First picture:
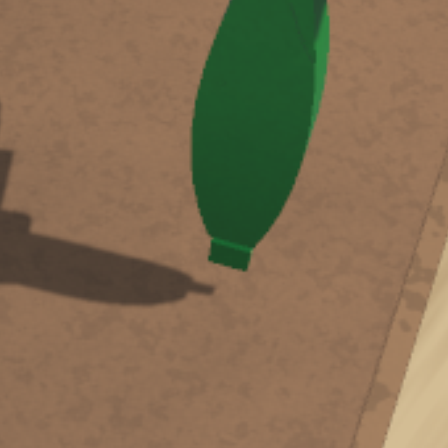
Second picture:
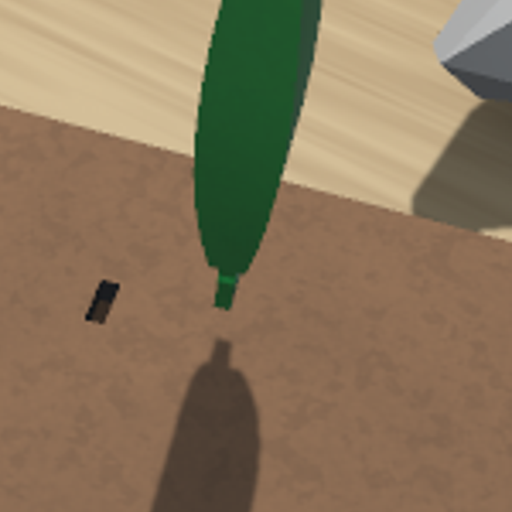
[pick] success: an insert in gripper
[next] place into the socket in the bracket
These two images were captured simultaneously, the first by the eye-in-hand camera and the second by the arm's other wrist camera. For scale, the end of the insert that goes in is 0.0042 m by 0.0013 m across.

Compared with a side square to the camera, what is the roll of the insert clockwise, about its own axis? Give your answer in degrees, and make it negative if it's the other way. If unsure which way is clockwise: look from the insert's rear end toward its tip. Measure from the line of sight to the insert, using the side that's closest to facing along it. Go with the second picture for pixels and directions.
6
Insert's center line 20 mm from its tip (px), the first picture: [254, 127]
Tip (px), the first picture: [228, 262]
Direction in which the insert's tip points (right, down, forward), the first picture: [-0.13, 0.64, 0.76]
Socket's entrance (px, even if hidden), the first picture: [247, 223]
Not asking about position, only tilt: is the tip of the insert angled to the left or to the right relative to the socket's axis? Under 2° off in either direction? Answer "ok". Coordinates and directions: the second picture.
ok
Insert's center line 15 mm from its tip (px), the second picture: [247, 156]
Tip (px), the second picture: [227, 291]
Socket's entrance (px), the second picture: [102, 301]
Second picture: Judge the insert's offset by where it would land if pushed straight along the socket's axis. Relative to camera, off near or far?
Near
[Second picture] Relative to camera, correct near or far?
Far
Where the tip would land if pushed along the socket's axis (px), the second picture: [222, 328]
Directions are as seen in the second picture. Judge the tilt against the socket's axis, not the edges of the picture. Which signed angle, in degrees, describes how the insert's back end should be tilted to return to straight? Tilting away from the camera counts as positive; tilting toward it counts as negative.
-3°
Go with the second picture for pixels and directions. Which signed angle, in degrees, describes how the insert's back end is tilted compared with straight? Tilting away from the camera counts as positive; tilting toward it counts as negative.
+3°
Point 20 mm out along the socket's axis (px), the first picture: [264, 91]
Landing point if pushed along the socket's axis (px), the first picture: [225, 290]
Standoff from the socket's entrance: 4.7 mm
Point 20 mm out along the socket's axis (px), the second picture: [114, 131]
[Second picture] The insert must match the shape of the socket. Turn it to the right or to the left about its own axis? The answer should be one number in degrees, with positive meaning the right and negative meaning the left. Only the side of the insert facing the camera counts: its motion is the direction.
-3
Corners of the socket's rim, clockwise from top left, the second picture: [101, 279], [120, 284], [103, 324], [84, 319]
